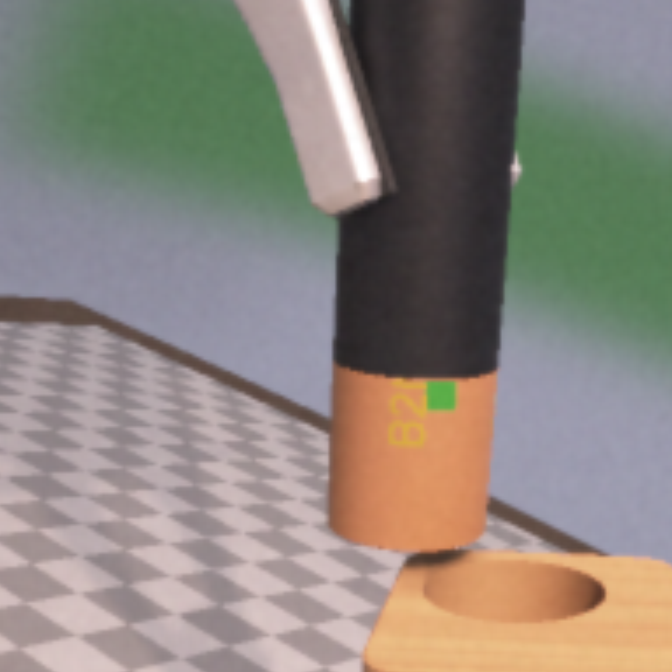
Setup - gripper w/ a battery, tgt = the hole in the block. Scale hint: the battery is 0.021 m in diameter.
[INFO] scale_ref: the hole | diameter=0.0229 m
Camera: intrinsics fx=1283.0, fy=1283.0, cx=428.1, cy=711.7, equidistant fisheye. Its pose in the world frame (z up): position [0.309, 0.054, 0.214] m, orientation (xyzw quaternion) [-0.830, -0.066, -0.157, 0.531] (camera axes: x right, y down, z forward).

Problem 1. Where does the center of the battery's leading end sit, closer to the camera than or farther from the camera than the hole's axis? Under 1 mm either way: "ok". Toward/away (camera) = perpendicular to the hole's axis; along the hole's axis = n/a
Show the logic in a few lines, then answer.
Leading end at (406, 526), hole at (514, 589)
Gap along the axis ≈ 4.3 mm
Pushed straight in, it lands at (406, 557)
Its miss has a component of 31.8 px farther from the camera
Scale that way ≈ 2.55 px/mm
Offset = 31.8 / 2.55 = 12.5 mm
=> Farther
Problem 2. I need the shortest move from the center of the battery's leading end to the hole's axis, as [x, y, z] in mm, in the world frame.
[12.1, -13.6, 4.3]
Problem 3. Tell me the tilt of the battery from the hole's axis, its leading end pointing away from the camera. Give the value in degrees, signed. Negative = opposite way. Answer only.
2
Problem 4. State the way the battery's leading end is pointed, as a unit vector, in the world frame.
[0.28, 0.04, -0.96]
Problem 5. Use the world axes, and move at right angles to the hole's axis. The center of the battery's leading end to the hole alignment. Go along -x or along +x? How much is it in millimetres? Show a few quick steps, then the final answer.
Move right ≈ 13.9 mm, along [0.94, -0.08, 0.33]
Move farther from the camera ≈ -12.5 mm, along [0.08, 1.00, 0.03]
x: 13.9 × 0.94 + -12.5 × 0.08 = 12.1 mm
=> 12.1 mm +x
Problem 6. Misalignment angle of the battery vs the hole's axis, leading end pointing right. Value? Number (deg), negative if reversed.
-4
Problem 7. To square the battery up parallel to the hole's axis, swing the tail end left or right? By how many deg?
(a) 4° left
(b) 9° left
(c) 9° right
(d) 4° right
a
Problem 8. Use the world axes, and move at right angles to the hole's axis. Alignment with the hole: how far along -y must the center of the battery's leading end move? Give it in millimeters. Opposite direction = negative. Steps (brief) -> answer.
Move right ≈ 13.9 mm, along [0.94, -0.08, 0.33]
Move farther from the camera ≈ -12.5 mm, along [0.08, 1.00, 0.03]
y: 13.9 × -0.08 + -12.5 × 1.0 = -13.6 mm
=> 13.6
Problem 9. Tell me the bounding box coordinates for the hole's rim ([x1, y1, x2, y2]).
[422, 560, 605, 623]
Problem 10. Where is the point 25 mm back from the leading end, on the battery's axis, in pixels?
(416, 341)
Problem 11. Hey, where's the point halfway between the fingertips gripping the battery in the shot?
(426, 201)
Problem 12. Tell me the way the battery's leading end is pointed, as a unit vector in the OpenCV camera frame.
[-0.06, 0.89, 0.46]
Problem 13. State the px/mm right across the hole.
8.0
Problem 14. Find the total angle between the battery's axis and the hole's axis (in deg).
4
